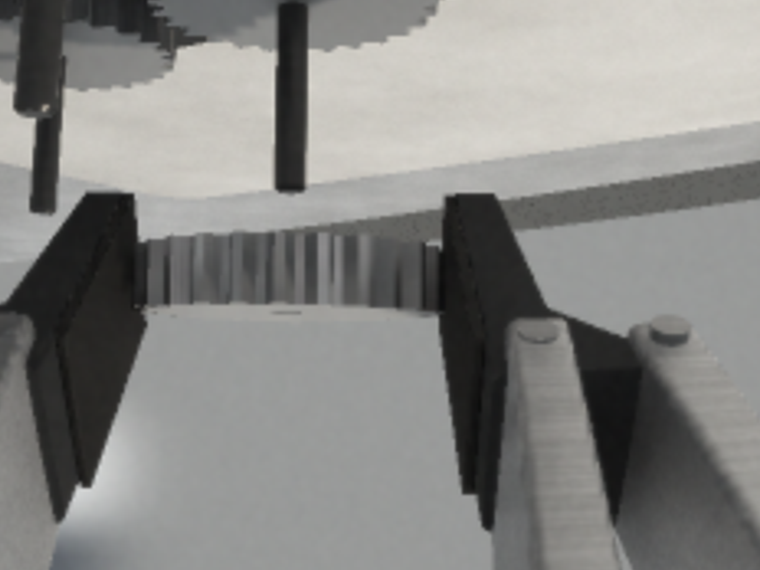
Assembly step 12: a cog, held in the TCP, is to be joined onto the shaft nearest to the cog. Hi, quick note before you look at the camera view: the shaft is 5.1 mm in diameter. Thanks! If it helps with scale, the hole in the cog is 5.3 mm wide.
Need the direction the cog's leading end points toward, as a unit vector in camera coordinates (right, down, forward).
[0.00, -0.97, 0.26]

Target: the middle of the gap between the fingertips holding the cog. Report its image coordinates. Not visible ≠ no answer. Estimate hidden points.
[289, 263]

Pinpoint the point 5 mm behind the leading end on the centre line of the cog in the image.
[288, 285]

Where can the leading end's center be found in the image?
[289, 252]

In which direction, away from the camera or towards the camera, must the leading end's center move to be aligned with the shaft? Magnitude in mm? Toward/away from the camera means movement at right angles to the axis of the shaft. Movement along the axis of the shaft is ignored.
Hard to tell from this view: somewhere between 8 mm towards and 5 mm away. A closer look or another angle would help.

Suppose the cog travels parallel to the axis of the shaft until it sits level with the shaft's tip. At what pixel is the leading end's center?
[289, 191]

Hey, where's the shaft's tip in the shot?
[290, 192]
